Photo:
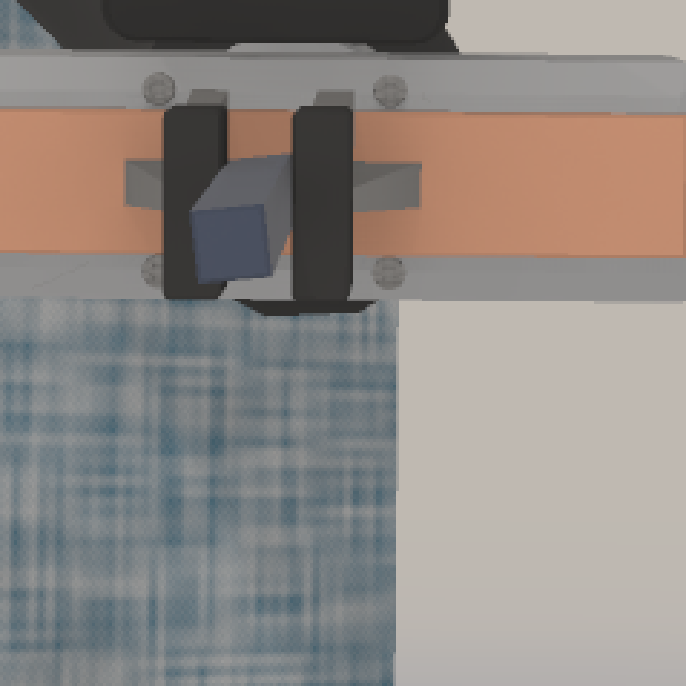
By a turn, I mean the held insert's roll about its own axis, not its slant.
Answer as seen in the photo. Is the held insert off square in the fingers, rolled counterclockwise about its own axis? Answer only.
yes
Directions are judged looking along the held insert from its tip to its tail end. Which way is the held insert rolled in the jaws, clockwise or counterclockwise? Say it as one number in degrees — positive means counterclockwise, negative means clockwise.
6
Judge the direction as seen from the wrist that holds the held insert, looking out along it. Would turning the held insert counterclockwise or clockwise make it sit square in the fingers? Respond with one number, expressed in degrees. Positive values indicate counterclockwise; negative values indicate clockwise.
6
